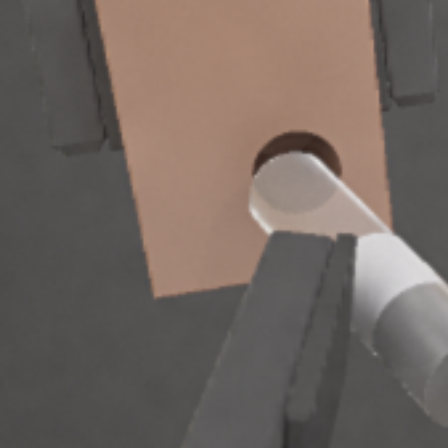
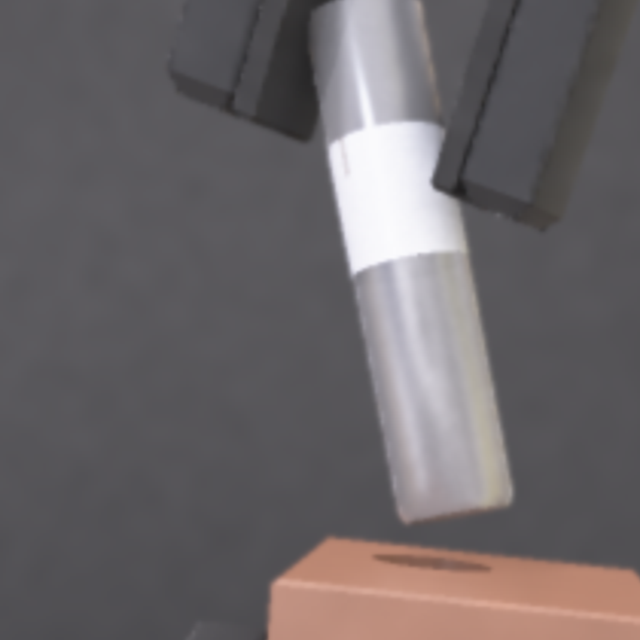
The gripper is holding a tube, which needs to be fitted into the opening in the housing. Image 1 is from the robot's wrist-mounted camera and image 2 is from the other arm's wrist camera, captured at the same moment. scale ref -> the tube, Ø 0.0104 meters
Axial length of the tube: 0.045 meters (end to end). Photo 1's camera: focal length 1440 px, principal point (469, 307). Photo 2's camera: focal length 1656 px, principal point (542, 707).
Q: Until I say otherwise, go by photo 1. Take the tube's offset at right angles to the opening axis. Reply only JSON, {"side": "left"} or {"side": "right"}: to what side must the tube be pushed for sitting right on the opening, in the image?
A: {"side": "right"}

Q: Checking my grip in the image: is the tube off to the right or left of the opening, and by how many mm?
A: Left, 2 mm

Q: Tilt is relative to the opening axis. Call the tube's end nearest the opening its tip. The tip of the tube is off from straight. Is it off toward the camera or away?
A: toward

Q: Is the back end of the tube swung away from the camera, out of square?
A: Yes

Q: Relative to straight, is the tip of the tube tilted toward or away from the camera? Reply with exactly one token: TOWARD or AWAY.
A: TOWARD

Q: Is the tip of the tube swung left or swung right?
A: It's swung left.

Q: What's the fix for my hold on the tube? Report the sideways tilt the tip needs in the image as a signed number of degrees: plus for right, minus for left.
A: 16°
